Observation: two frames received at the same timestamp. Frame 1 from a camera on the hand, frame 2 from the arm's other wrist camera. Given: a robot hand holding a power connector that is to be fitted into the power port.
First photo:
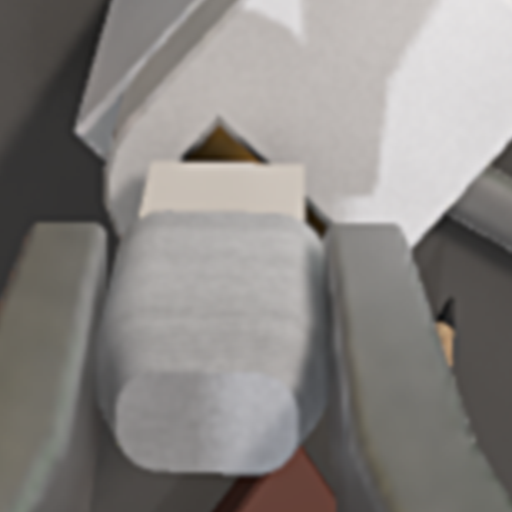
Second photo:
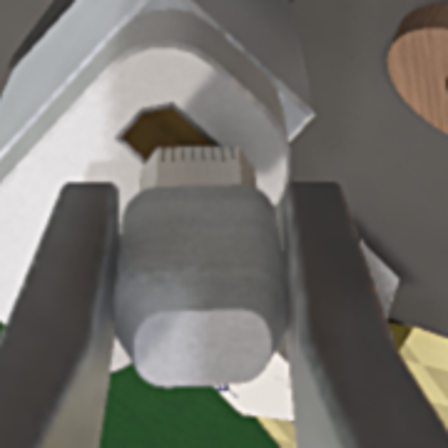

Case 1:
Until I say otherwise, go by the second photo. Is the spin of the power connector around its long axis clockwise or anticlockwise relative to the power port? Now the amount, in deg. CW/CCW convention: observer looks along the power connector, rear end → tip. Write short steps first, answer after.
Across its tip, its midline runs from (140, 175) to (254, 172)
Matched to the power port, that would run from (155, 136) to (239, 211)
So it's rolled about 43° anticlockwise
Answer: Anticlockwise, 43°
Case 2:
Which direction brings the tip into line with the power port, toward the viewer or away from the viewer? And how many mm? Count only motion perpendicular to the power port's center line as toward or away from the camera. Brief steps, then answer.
The second photo: tip at (197, 174), power port at (181, 154)
The first photo: tip at (227, 199), power port at (249, 203)
Let g be the gap along the axis, d the offset away from the second photo's camera, and s the offset to the right in the second photo
s ≈ 2.6 mm
In the second photo it looks 2.5 mm out along the axis: 0.48 g + 0.88 d - 0.01 s = 2.5
In the first photo it looks -0.4 mm out along the axis: 0.49 g - 0.87 d - 0.02 s = -0.4
Solving: g = 2.2 mm, d = 1.7 mm
Answer: Toward, 1.7 mm
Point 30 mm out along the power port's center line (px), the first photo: (247, 382)
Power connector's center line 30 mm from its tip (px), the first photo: (210, 379)
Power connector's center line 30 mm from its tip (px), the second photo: (201, 314)
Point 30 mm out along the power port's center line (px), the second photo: (174, 286)
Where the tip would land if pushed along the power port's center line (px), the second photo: (197, 165)
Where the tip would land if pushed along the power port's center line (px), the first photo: (227, 188)
